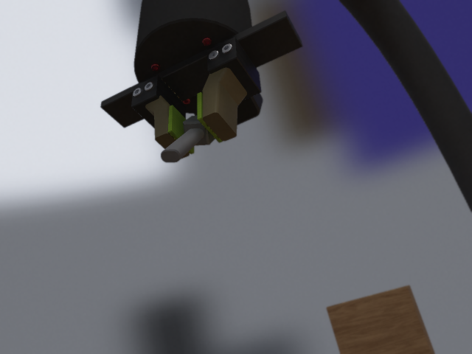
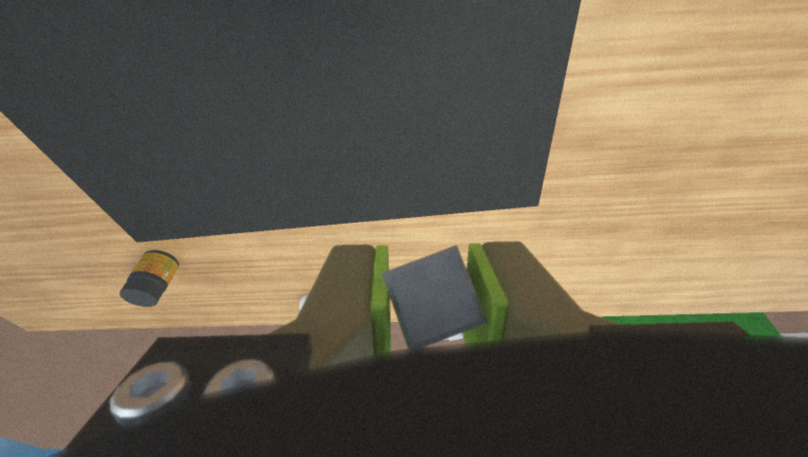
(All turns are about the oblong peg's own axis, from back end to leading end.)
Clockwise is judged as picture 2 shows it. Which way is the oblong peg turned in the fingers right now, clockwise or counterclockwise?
counterclockwise
